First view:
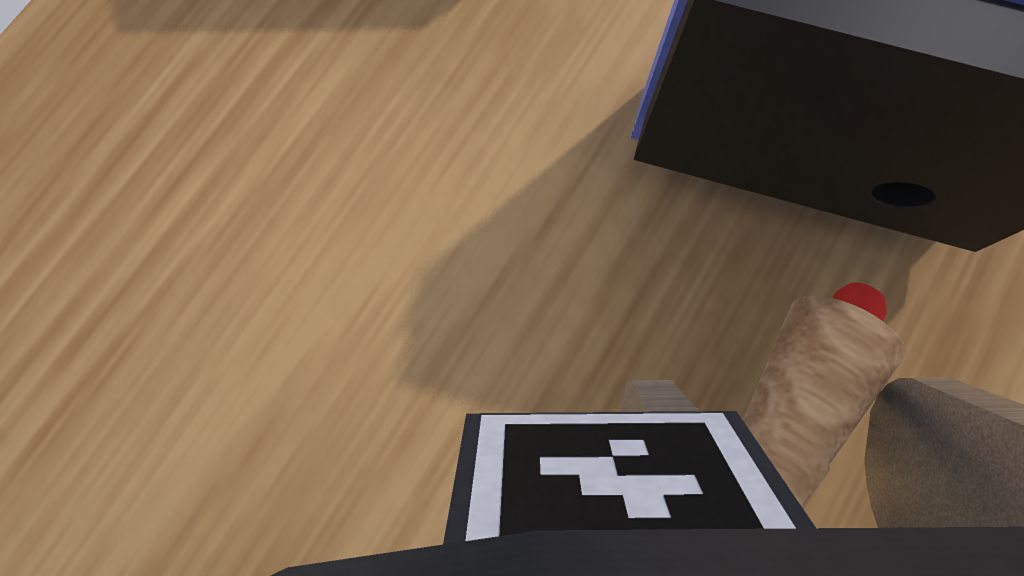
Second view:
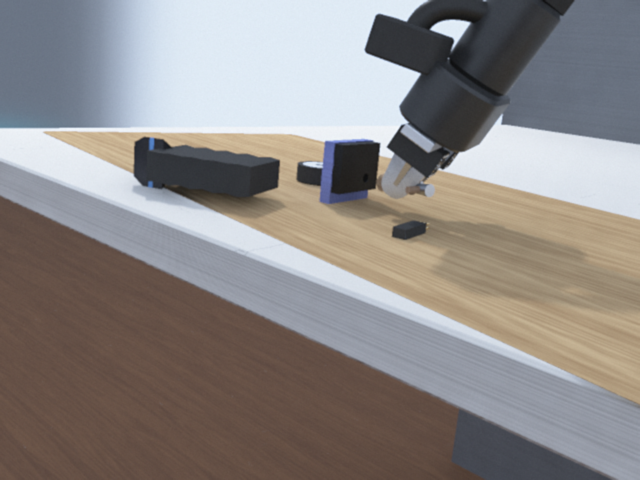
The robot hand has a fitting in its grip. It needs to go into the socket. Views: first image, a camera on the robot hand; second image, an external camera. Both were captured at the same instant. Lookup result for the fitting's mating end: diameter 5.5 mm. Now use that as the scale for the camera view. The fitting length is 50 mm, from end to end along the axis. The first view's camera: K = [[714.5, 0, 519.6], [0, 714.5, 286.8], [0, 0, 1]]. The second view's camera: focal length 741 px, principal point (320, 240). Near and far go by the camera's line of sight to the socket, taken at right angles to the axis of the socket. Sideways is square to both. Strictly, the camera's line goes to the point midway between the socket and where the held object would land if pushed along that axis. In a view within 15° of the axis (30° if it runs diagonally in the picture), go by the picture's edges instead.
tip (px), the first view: (865, 294)
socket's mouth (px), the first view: (902, 196)
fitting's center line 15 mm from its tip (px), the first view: (802, 410)
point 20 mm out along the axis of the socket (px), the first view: (871, 370)
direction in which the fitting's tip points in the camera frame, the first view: [0.56, -0.78, 0.28]
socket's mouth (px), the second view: (365, 177)
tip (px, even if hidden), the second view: (378, 181)
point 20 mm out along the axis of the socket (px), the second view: (390, 183)
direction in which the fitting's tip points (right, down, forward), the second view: [-0.55, -0.17, 0.82]
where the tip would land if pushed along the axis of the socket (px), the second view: (364, 178)
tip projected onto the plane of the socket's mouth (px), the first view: (883, 192)
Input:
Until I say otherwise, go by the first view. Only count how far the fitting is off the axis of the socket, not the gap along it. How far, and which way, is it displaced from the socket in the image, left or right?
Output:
1.8 mm left
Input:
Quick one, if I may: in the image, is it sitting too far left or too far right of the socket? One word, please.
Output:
left
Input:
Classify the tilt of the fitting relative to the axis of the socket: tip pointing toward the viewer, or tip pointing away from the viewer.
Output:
away
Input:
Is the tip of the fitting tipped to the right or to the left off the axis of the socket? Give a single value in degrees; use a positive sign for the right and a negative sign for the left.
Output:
+14.6
